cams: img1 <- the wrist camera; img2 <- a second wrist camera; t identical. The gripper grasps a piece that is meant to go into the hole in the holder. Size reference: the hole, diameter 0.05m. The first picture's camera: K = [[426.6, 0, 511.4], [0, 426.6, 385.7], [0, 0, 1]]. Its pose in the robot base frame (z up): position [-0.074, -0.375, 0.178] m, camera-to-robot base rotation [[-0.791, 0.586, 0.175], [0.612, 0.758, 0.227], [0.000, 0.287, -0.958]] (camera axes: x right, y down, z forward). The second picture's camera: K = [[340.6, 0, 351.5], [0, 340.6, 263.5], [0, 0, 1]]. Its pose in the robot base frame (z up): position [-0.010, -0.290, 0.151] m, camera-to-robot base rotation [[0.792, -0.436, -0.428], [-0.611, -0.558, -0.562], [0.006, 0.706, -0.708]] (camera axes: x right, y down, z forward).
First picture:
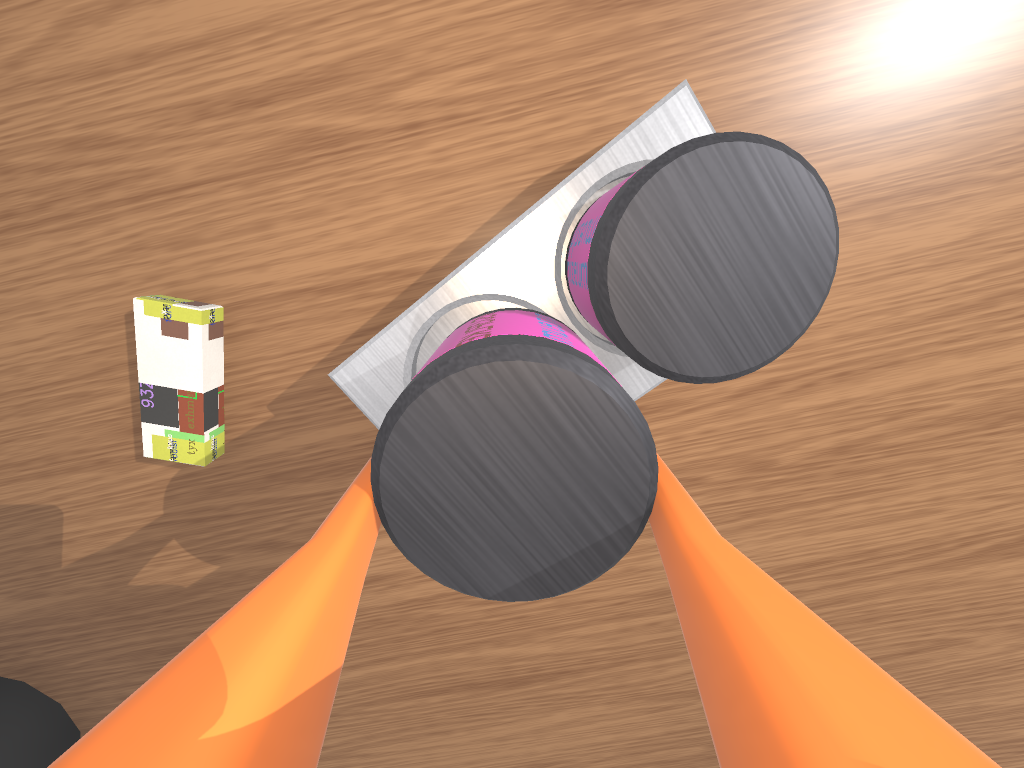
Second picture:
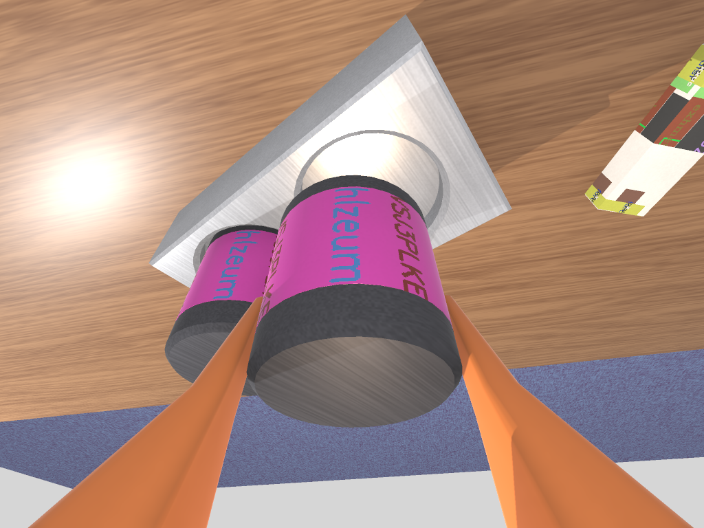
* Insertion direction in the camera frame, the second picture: [-0.01, -0.71, 0.71]
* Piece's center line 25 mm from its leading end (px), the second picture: (353, 295)
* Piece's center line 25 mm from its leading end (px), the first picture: (513, 427)

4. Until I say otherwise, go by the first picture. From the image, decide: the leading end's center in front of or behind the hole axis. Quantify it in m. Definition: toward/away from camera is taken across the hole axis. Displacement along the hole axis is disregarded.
0.002 m in front

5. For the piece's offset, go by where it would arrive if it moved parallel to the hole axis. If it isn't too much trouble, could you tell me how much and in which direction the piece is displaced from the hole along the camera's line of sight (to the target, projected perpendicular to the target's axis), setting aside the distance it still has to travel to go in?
2 mm toward the camera
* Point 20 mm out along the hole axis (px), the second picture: (374, 243)
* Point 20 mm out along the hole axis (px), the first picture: (488, 405)
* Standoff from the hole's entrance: 0.014 m

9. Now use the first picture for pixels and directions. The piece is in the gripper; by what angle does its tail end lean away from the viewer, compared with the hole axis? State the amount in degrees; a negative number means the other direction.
0

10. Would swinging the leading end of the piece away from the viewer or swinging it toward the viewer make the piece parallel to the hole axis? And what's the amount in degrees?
0°
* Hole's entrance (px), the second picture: (371, 205)
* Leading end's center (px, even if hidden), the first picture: (513, 392)
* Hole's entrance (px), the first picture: (491, 383)
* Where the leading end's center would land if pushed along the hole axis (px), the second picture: (352, 209)

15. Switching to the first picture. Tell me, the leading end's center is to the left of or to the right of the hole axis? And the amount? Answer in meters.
0.006 m right

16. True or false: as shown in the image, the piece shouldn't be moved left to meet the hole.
False
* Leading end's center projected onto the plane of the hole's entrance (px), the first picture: (513, 378)
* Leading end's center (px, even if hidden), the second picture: (352, 235)
